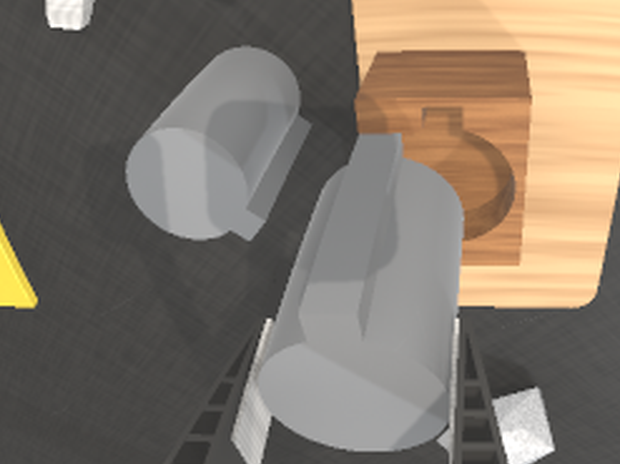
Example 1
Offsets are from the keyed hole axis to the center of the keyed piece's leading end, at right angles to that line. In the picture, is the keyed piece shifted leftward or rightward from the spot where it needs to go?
It's shifted leftward.
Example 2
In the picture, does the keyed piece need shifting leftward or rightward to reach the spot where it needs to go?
It needs shifting rightward.
